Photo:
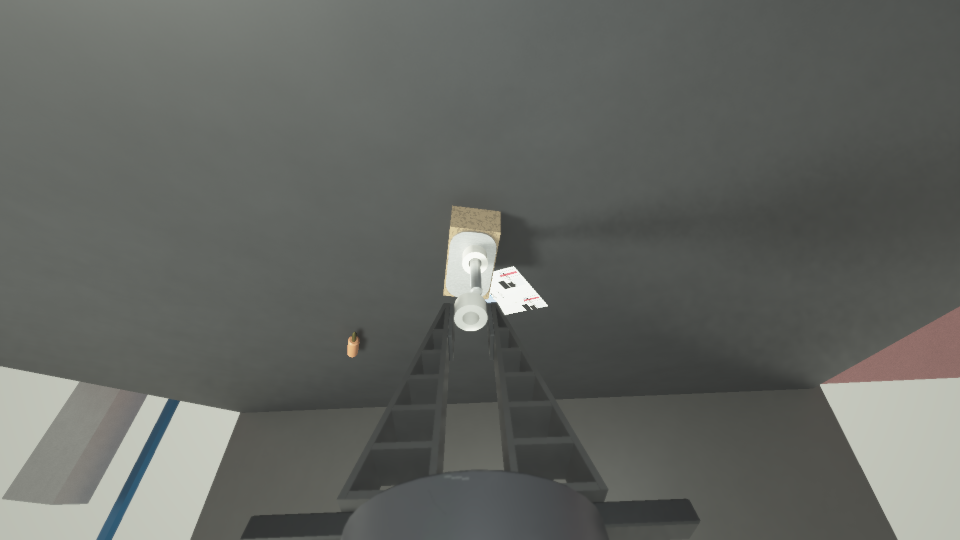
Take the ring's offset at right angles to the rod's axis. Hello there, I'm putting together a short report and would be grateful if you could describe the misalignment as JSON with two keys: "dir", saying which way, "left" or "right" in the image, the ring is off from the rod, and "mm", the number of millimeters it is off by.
{"dir": "left", "mm": 3.6}
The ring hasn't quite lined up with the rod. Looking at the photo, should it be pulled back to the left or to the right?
It should be pulled back to the right.
